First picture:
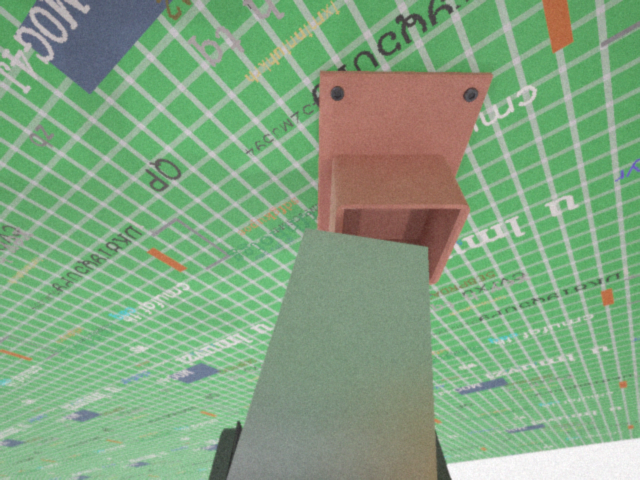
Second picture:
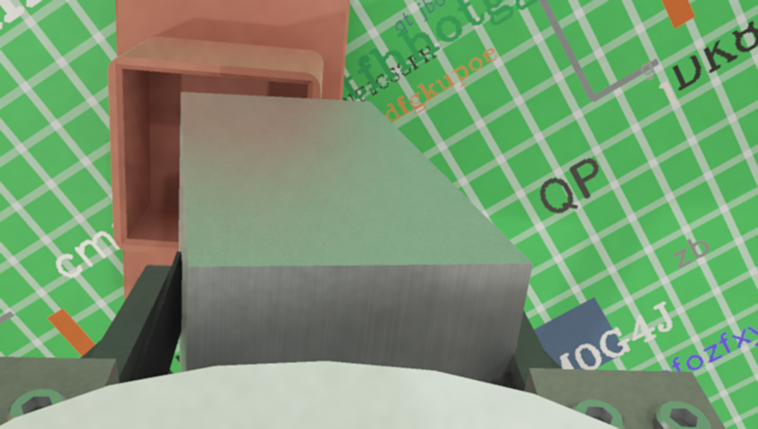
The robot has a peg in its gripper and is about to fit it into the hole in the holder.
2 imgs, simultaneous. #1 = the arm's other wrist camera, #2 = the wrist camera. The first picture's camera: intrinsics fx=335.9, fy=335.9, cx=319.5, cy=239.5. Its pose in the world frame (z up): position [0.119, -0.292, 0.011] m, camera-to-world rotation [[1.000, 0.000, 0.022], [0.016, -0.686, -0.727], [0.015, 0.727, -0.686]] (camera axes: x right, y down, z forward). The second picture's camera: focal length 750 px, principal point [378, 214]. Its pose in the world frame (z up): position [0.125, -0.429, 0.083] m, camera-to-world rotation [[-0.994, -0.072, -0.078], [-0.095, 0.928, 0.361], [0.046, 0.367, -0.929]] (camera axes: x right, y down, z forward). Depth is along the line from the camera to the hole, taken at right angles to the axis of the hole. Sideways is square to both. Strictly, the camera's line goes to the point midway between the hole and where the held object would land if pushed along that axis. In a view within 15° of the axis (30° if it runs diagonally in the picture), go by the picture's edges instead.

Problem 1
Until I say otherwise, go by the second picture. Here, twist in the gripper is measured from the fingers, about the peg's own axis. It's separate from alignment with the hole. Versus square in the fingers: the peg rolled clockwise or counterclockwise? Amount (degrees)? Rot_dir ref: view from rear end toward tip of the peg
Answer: clockwise, 3°
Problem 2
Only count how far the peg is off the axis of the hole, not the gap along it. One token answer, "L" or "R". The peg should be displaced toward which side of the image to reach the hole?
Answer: L
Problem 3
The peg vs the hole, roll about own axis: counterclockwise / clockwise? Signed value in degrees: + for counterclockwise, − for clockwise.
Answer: -1
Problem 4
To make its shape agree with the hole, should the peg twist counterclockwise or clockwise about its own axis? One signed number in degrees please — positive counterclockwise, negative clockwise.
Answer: 1
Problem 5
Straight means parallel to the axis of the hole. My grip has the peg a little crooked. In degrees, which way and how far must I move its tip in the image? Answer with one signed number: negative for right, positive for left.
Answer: -11°
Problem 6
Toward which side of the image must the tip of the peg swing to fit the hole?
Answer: Right
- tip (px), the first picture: [358, 274]
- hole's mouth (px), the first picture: [393, 250]
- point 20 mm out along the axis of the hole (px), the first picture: [403, 298]
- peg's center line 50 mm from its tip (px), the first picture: [334, 447]
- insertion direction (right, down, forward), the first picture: [-0.02, -0.73, 0.69]
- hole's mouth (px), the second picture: [213, 165]
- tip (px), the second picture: [273, 186]
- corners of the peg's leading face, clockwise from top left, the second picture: [180, 91], [370, 101], [353, 267], [178, 269]
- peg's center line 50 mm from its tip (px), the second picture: [317, 310]
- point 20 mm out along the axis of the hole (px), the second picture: [196, 199]
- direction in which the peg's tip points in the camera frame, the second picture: [-0.25, -0.37, 0.90]
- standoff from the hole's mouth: 10.5 mm
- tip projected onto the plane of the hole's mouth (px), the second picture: [277, 169]
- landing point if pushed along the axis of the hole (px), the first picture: [355, 250]
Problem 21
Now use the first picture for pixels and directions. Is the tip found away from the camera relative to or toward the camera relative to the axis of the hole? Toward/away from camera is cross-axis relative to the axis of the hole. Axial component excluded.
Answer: toward
